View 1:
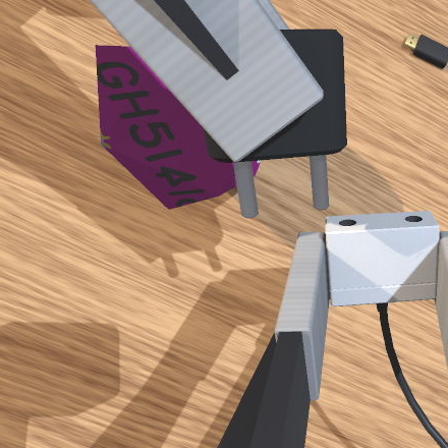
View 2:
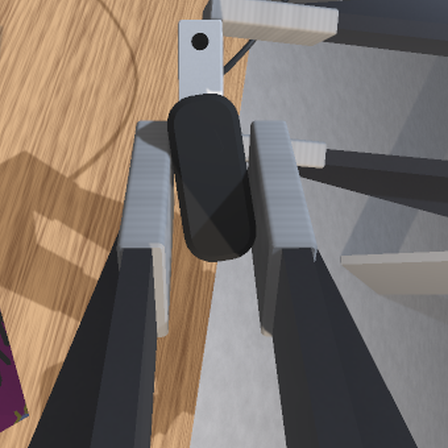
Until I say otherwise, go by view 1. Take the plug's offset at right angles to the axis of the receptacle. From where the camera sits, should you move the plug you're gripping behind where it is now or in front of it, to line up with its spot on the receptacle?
Behind

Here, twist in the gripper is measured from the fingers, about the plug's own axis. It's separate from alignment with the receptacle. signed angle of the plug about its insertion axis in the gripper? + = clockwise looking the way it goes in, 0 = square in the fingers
-9°

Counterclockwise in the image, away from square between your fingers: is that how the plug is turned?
Yes

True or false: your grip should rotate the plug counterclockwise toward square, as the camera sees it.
False

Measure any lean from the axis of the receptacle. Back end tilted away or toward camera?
toward

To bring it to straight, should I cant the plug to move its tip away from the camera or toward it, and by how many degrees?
Tip toward the camera, 4°

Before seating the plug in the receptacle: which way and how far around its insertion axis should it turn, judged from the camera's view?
clockwise 9°

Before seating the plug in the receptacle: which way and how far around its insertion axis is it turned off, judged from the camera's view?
counterclockwise 9°

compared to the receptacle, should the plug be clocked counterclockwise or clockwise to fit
clockwise

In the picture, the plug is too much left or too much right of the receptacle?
Too much left
